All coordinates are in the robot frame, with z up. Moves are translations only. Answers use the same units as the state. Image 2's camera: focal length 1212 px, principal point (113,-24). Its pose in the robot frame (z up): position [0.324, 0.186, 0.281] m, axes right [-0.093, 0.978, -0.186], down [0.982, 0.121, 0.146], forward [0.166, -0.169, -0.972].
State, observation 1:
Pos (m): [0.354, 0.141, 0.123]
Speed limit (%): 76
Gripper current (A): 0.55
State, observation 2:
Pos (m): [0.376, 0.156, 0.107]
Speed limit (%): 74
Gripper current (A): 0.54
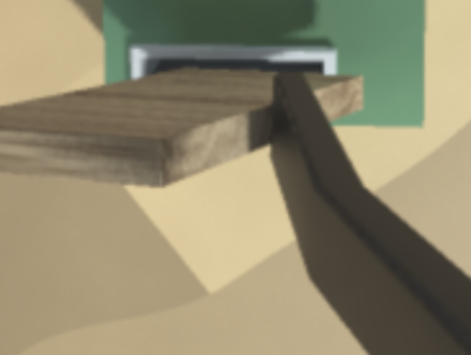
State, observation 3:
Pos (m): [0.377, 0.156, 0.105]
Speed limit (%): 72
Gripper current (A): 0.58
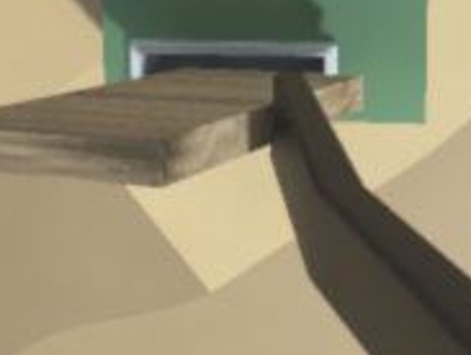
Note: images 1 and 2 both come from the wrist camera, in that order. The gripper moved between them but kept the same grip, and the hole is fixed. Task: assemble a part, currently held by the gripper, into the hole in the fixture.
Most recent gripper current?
0.58 A
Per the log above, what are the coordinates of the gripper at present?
[0.377, 0.156, 0.105]
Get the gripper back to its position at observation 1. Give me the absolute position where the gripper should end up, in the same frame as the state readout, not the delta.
[0.354, 0.141, 0.123]
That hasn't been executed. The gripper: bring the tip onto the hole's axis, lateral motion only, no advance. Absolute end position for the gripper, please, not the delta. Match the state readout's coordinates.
[0.376, 0.148, 0.105]
